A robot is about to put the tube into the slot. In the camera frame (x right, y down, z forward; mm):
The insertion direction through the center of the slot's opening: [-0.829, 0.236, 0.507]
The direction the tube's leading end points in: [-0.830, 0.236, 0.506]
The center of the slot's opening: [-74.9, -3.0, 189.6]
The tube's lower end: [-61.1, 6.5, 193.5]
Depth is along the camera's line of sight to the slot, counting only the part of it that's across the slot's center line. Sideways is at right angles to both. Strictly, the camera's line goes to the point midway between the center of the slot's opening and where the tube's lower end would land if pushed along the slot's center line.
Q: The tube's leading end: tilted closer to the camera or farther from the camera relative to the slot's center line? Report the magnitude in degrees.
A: 0°
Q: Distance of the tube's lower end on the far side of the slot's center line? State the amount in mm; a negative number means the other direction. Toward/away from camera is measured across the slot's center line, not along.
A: 7.0
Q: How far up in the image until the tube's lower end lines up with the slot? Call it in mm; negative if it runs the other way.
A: 13.9
